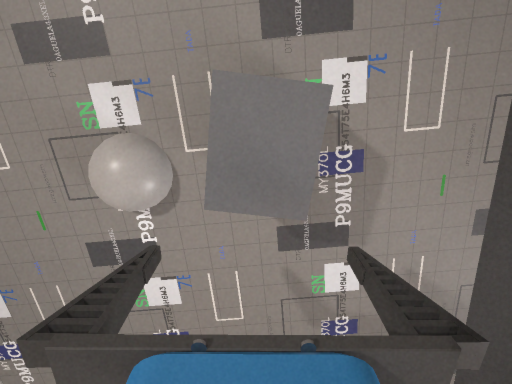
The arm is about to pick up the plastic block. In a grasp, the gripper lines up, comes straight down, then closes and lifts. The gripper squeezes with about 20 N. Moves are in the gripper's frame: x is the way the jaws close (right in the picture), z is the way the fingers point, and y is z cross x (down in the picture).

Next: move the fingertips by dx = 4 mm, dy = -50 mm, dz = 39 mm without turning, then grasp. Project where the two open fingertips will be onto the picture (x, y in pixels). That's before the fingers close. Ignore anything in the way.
(178, 150) and (343, 152)

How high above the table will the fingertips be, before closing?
81 mm

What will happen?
It's held firmly, and lifts cleanly.

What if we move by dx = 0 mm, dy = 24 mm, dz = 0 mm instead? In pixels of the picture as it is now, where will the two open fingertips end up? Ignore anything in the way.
(165, 287) and (342, 288)

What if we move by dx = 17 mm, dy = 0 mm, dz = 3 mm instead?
(192, 249) and (374, 250)

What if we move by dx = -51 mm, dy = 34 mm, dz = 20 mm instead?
(99, 279) and (255, 280)

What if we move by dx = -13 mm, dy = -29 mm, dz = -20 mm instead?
(112, 220) and (340, 222)

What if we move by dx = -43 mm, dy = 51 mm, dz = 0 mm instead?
(100, 322) and (268, 323)

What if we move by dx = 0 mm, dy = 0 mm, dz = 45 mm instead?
(181, 218) and (327, 219)

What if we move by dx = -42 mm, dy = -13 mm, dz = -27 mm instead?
(46, 257) and (277, 259)

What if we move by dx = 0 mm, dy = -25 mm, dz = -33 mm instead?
(128, 242) and (379, 244)
